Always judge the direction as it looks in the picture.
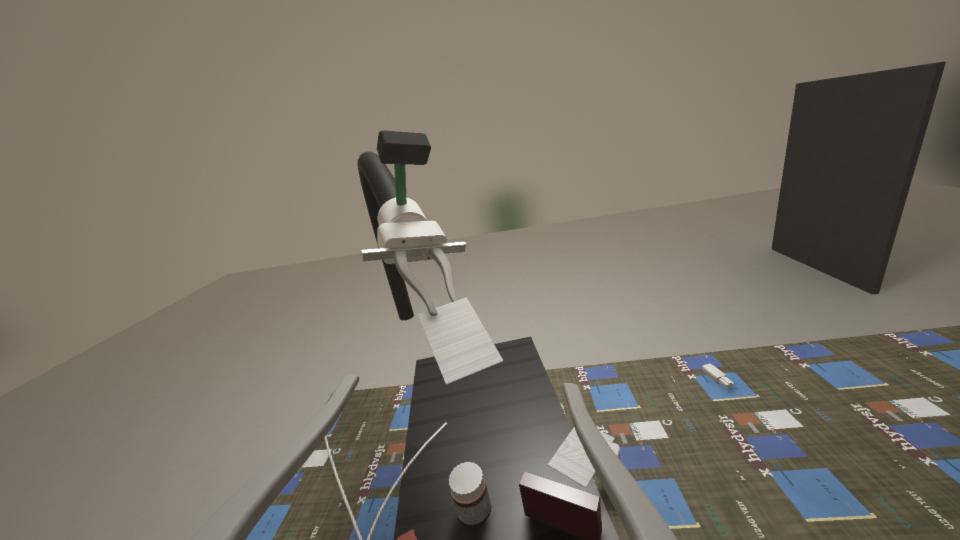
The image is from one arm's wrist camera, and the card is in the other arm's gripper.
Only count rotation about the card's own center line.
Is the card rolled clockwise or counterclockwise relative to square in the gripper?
Counterclockwise
